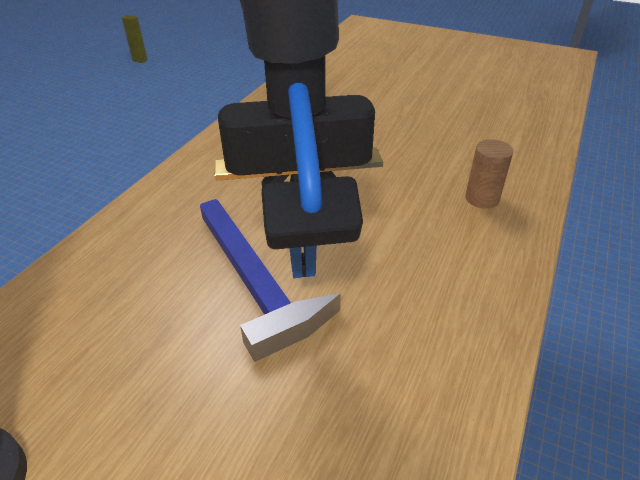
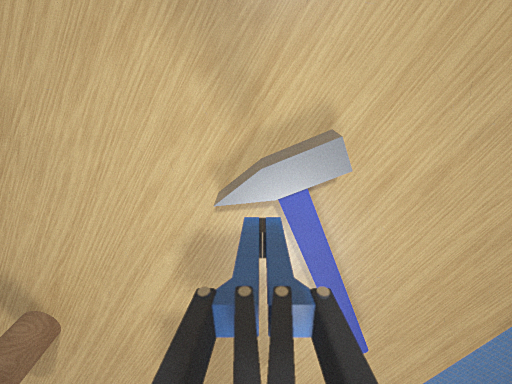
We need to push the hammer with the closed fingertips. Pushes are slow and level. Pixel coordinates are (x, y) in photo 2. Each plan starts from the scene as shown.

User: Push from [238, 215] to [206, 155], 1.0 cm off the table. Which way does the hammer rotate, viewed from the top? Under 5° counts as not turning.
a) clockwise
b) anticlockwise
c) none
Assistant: a

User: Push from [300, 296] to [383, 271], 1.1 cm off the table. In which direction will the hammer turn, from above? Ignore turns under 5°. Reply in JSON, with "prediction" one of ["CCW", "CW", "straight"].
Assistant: {"prediction": "CCW"}

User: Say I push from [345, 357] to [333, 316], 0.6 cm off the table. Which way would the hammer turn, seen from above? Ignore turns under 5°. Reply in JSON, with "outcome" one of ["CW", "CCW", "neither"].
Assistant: {"outcome": "neither"}

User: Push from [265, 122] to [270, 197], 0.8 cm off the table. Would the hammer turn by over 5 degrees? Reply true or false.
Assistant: true

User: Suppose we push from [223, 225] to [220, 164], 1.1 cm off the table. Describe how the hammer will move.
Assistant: It slides, and turns clockwise by about 30° (seen from above).

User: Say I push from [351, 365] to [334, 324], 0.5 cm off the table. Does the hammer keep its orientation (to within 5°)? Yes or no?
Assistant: Yes

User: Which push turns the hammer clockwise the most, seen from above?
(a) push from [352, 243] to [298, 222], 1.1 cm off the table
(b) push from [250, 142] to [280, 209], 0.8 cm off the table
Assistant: (a)

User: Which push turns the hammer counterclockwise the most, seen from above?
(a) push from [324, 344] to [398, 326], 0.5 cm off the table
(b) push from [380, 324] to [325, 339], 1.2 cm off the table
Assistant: (a)
